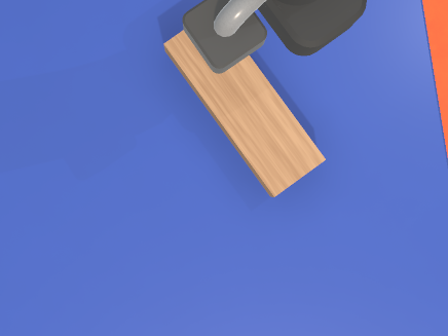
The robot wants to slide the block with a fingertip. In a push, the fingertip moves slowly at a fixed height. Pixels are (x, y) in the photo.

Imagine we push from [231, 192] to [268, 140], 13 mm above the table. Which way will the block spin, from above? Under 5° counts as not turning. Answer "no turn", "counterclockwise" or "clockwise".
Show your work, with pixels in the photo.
In the photo, it goes mostly up.
The center of mass is at [242, 103].
The push's line passes right of the center of mass.
Pushing up, right of the center of mass, turns it counterclockwise.
Answer: counterclockwise
